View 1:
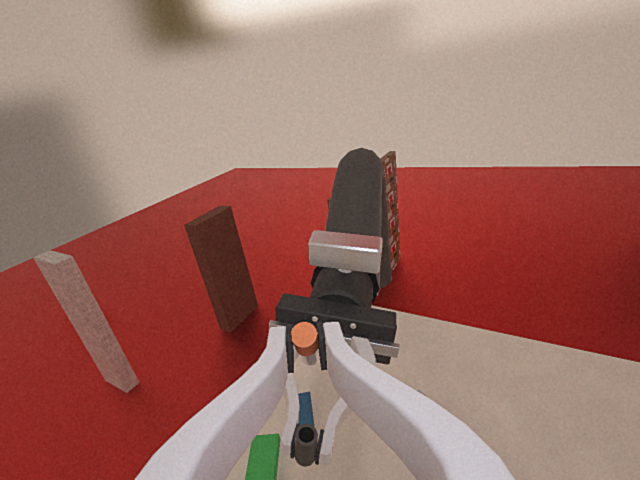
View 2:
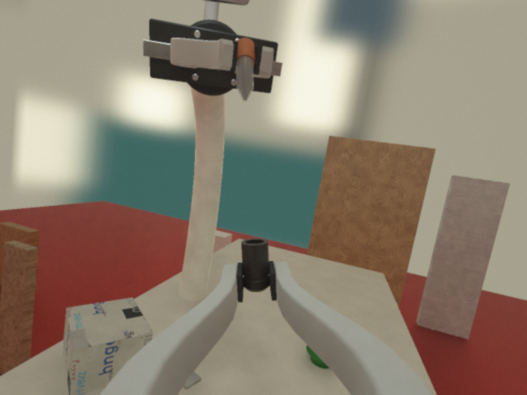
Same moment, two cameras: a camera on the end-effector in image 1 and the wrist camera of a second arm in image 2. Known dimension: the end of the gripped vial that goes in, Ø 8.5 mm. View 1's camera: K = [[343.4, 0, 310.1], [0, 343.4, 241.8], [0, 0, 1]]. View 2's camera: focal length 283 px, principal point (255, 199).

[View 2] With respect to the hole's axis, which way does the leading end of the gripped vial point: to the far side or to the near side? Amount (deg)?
25 deg to the near side
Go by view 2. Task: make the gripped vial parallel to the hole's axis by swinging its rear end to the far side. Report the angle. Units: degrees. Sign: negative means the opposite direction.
-25
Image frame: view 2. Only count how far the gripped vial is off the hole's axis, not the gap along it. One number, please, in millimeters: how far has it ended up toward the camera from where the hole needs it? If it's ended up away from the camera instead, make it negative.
-5.3 mm
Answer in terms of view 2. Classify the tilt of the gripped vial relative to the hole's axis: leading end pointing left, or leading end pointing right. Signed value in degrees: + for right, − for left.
-2
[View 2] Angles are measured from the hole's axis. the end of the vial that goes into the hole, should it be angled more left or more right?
right
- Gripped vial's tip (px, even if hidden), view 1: (311, 360)
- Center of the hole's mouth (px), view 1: (306, 434)
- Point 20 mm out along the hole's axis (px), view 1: (307, 414)
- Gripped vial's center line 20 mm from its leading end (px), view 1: (307, 347)
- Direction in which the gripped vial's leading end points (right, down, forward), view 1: [0.09, 0.57, 0.81]
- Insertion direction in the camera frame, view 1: [-0.04, 0.86, 0.51]
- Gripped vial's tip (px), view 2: (245, 100)
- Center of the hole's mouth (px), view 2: (254, 241)
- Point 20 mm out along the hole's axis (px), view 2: (252, 201)
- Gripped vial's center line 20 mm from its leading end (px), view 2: (245, 68)
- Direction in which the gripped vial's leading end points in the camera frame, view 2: [0.01, 0.94, -0.34]
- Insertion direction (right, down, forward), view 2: [0.04, 0.99, 0.09]
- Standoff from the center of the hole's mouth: 70.0 mm
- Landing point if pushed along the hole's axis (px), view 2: (251, 239)
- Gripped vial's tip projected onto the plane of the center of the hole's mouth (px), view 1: (307, 444)
